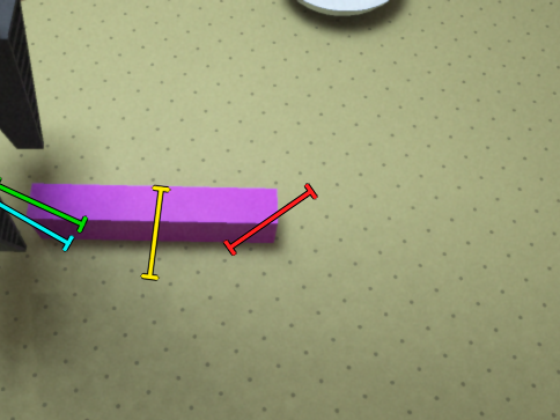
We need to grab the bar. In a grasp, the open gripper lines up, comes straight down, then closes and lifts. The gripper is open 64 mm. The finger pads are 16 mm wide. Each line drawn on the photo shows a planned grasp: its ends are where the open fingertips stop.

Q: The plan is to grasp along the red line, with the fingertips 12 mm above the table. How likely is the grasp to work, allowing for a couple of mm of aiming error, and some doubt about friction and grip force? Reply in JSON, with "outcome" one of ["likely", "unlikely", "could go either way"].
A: {"outcome": "unlikely"}
